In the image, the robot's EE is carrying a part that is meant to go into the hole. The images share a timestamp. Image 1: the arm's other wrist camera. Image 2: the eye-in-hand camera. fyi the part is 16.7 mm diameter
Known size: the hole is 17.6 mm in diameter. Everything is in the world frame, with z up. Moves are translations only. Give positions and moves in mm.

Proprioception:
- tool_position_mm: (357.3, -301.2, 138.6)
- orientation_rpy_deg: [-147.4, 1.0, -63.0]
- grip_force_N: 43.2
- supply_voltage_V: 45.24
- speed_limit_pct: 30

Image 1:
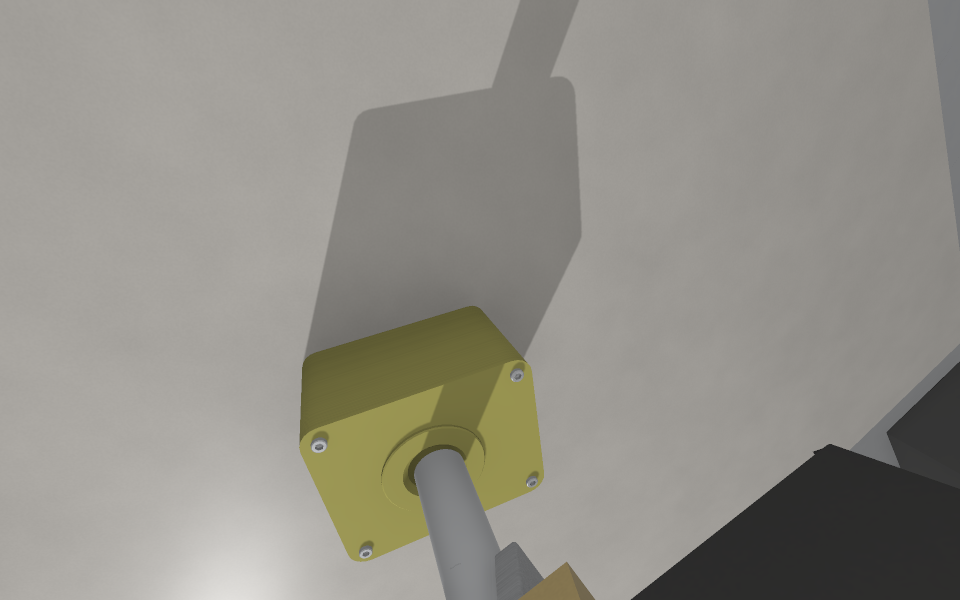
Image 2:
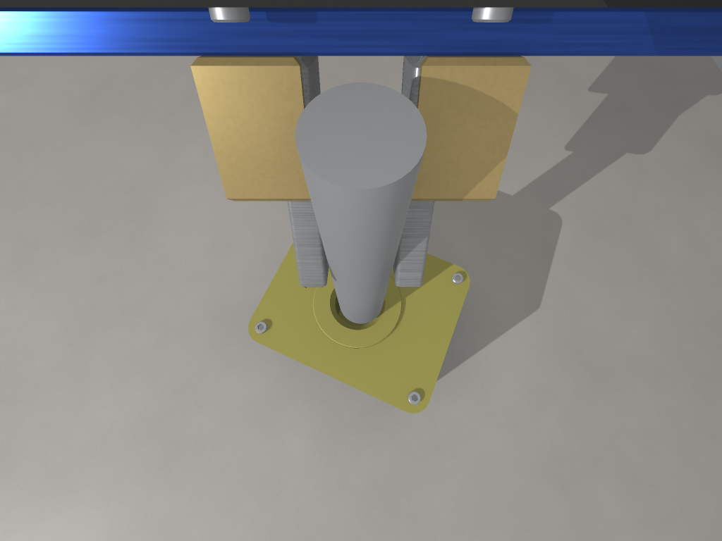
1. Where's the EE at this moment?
(357.3, -301.2, 138.6)
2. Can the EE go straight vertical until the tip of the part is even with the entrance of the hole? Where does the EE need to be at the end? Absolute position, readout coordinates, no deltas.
(357.3, -301.2, 138.3)
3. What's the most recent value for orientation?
[-147.4, 1.0, -63.0]
